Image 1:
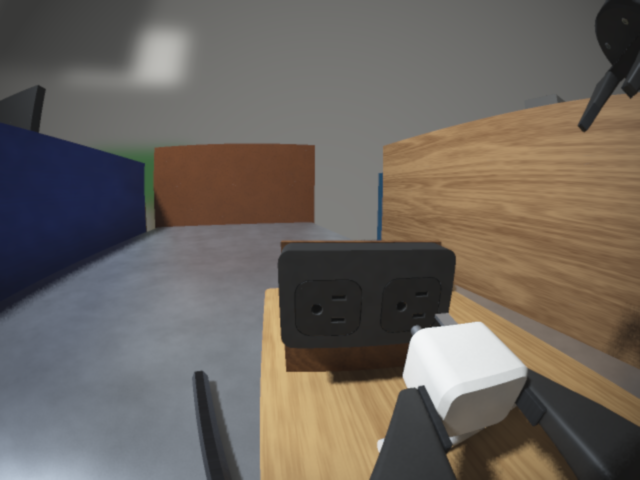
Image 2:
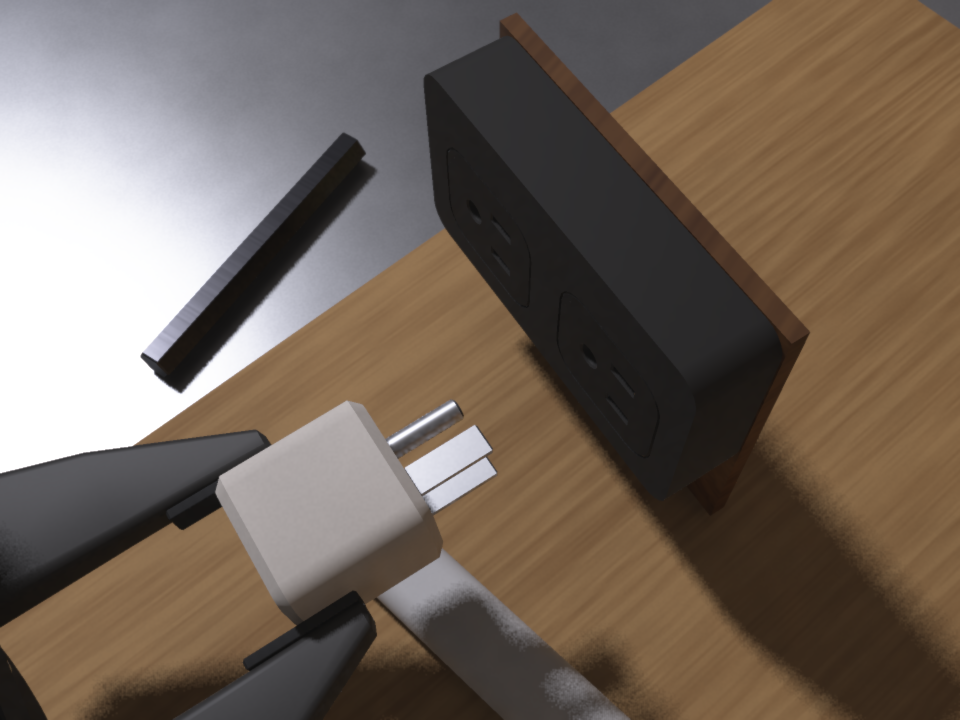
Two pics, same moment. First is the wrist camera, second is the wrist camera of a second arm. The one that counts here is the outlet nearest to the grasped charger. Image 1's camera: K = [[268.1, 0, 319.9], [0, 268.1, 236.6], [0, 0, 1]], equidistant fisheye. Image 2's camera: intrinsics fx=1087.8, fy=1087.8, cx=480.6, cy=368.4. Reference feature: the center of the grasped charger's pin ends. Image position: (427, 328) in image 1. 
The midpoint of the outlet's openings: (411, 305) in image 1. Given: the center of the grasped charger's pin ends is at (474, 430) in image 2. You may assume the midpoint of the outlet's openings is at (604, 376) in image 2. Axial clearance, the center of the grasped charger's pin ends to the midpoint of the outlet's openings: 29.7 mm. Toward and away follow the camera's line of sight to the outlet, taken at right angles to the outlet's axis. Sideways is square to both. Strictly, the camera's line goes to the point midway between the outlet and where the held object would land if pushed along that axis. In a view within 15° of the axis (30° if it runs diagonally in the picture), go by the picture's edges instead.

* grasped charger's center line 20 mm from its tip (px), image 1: (446, 355)
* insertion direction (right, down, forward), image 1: [-0.04, -0.16, 0.99]
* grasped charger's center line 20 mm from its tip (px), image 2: (388, 482)
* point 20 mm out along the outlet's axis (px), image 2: (524, 424)
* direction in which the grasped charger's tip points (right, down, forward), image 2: [0.84, -0.51, 0.17]
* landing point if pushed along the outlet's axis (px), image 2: (595, 358)
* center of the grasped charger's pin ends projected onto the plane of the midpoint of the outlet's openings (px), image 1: (405, 302)

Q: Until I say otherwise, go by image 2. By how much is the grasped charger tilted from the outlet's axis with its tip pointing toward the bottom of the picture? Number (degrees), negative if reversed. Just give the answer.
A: -1

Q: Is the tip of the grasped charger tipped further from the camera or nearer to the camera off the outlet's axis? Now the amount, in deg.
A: nearer, 4°

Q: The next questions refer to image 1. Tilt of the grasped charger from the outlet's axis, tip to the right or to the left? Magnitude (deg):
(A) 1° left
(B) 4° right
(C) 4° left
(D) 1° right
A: B

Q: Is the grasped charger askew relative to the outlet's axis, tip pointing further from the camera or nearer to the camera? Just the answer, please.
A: nearer
